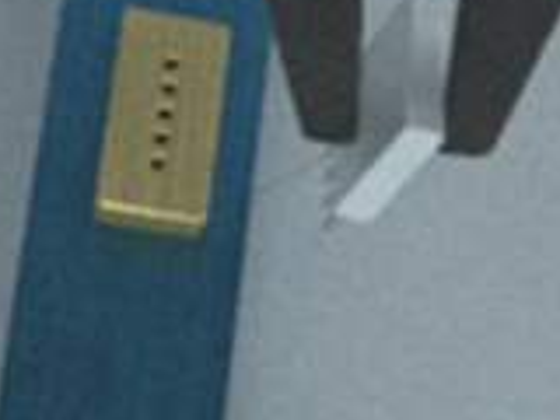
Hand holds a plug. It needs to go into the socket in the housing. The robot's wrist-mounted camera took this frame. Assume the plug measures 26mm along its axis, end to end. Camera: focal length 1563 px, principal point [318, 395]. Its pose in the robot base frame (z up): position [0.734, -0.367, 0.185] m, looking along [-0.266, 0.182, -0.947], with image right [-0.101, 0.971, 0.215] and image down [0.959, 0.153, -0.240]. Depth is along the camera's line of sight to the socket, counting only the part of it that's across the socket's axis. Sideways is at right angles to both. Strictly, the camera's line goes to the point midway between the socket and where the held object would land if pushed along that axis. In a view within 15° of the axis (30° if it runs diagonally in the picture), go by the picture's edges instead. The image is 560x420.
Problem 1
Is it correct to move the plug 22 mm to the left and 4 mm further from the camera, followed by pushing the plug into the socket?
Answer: Not yet. Swing the plug's upper end 8° to the left and 14° nearer to the camera, pivoting on its bottom. Then make that move, and push it straight in.

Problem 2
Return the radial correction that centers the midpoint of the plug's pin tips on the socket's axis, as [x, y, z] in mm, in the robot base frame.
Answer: [-9.8, -20.1, 0.0]

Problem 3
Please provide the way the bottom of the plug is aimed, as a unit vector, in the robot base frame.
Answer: [0.19, -0.19, -0.96]

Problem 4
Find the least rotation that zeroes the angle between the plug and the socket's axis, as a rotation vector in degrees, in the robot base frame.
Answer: [11, 11, 0]

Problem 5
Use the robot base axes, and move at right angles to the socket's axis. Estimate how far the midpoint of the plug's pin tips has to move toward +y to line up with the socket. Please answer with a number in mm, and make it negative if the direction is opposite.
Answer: -20

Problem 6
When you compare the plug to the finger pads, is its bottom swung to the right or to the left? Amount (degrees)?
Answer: left, 23°
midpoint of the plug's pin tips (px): [328, 180]
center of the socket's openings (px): [165, 112]
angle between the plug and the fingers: 26°
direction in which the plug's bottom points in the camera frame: [-0.41, 0.38, 0.83]
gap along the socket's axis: 11 mm
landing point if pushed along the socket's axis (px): [310, 211]
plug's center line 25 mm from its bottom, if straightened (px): [380, 94]
